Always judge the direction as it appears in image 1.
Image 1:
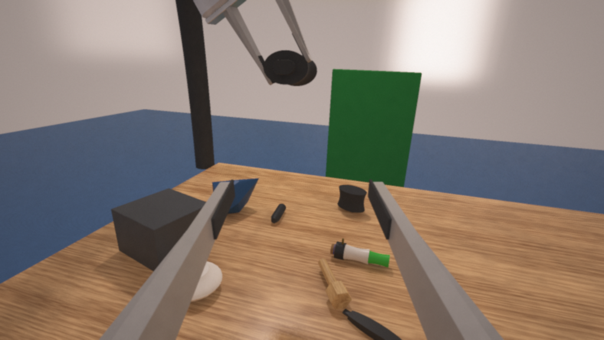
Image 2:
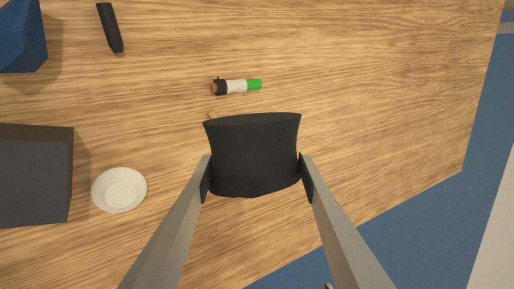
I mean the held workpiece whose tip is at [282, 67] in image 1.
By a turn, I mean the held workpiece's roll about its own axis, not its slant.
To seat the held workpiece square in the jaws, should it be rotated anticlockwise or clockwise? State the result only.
Anticlockwise
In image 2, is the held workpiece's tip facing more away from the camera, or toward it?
Away
